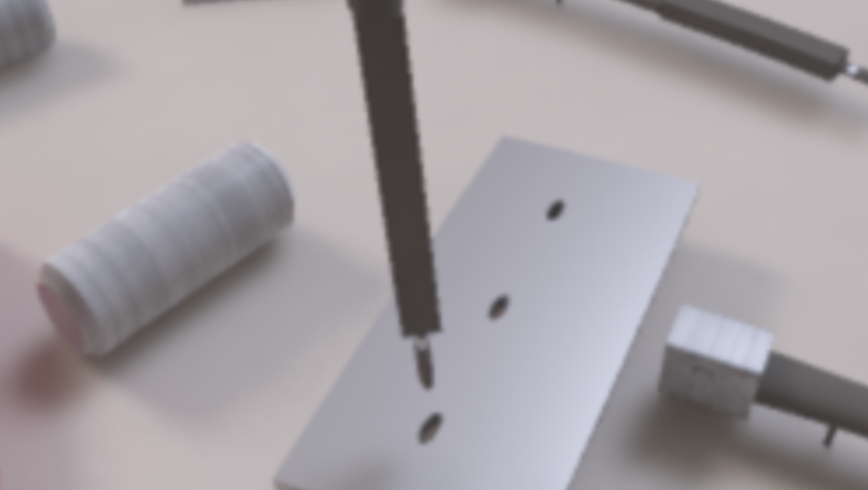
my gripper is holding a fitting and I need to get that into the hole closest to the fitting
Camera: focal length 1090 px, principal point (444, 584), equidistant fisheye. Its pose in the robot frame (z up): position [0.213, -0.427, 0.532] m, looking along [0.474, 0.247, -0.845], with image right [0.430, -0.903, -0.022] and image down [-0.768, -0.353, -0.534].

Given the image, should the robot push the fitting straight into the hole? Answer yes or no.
No. Swing the fitting's top 3° right and 3° to the near side, pivoting on its tip. Turn it 31° clockwise, as seen from its top. Then guide it straight in.

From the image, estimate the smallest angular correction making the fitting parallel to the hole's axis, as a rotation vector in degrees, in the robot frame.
[5, -1, 0]

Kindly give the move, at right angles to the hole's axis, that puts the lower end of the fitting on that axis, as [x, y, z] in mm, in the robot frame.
[0.1, -0.1, 0.0]

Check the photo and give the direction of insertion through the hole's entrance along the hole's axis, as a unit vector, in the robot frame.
[0.00, 0.00, -1.00]

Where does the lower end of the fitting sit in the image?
(426, 375)

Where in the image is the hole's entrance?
(430, 428)

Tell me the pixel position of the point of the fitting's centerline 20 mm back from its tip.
(405, 223)

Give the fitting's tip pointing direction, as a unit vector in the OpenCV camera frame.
[0.08, 0.58, 0.81]

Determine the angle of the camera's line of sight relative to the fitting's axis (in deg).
47

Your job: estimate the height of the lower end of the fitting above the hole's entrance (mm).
8.7

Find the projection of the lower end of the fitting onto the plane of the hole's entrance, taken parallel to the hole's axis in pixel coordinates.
(428, 428)
